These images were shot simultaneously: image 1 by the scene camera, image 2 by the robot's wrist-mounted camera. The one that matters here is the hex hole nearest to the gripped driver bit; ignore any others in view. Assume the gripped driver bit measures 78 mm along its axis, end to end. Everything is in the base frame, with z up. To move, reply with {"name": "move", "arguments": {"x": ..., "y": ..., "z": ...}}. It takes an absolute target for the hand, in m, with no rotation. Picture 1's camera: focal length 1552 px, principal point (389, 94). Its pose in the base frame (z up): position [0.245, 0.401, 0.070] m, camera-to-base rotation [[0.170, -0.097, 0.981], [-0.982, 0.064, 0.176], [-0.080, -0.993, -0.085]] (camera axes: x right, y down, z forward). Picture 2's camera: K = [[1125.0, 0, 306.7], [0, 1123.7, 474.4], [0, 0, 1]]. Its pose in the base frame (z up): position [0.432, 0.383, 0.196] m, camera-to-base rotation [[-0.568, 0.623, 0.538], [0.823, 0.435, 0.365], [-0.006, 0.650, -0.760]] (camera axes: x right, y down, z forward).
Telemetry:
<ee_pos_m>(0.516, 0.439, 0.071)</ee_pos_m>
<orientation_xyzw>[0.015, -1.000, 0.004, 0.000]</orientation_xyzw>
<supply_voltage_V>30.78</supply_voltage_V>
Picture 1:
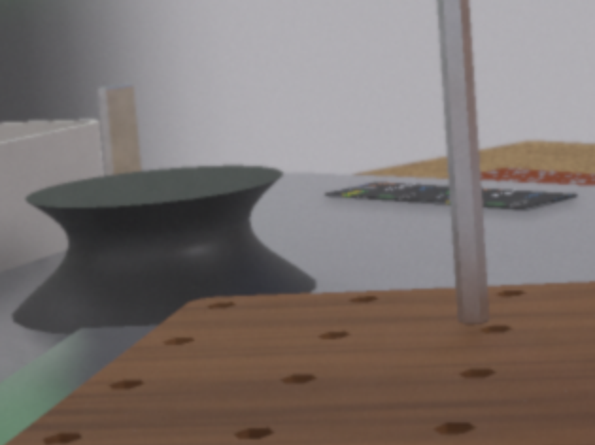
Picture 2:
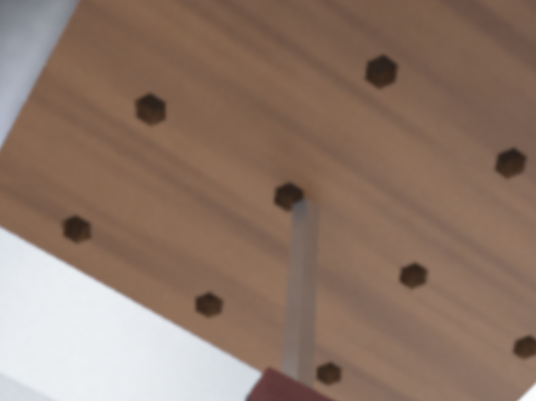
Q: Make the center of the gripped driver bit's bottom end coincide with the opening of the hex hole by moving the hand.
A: {"name": "move", "arguments": {"x": 0.516, "y": 0.435, "z": 0.070}}
